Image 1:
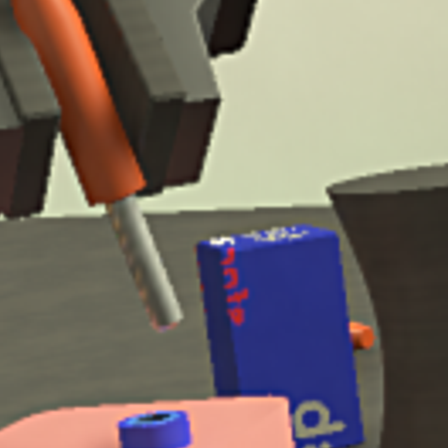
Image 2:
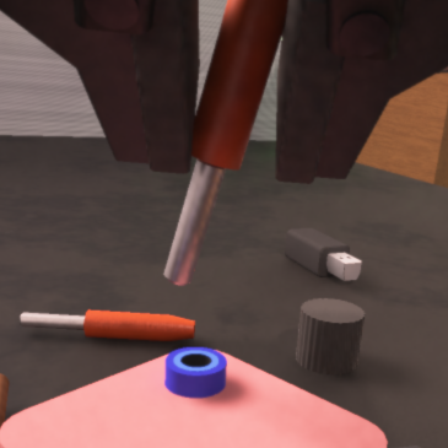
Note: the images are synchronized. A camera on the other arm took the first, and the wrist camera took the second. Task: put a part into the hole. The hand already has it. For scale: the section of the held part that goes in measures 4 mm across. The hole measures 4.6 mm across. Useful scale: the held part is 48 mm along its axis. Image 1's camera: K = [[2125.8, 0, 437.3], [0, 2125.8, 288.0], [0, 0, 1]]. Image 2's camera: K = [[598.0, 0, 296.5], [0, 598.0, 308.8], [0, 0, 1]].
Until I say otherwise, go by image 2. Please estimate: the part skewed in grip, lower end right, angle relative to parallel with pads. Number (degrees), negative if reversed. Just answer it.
-14
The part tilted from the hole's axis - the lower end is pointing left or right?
left
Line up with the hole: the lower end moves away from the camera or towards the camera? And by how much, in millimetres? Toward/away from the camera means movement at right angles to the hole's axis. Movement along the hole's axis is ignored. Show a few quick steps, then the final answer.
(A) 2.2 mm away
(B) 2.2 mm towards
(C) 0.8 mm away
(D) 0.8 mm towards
Image 2: lower end at (176, 281), hole at (196, 360)
Image 1: lower end at (169, 326), hole at (152, 418)
Let g be the gap along the axis, d the offset away from image 2's camera, and s the offset to the right in image 2
s ≈ -3.1 mm
In image 2 it looks 11.3 mm out along the axis: 0.89 g + 0.46 d + 0.01 s = 11.3
In image 1 it looks 11.2 mm out along the axis: 0.98 g - 0.18 d - 0.07 s = 11.2
Solving: g = 11.6 mm, d = 2.2 mm
So: B
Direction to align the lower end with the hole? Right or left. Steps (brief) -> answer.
Lower end at (176, 281), hole at (196, 360)
Gap along the axis ≈ 11.6 mm
Pushed straight in, it lands at (175, 353)
Its miss has a component of 21.3 px left
Scale that way ≈ 6.81 px/mm
Offset = 21.3 / 6.81 = 3.1 mm
So: right
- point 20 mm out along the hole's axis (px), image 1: (130, 263)
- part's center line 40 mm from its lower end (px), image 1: (49, 27)
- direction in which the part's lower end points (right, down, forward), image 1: [0.33, 0.91, 0.26]
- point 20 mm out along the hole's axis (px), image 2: (200, 229)
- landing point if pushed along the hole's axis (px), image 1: (182, 415)
